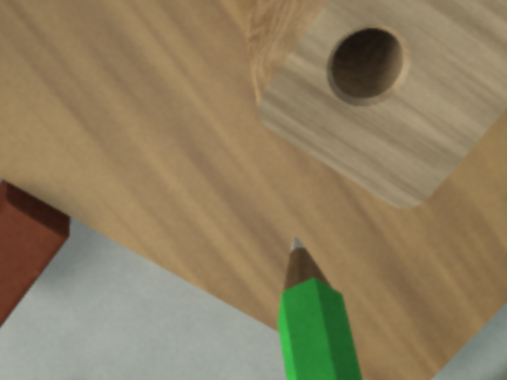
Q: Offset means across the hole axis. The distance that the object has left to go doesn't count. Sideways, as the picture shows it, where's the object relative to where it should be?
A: Too far left
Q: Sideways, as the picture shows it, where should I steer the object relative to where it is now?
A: Further right
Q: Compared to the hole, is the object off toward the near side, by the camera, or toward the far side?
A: Toward the far side, 20.2 mm.
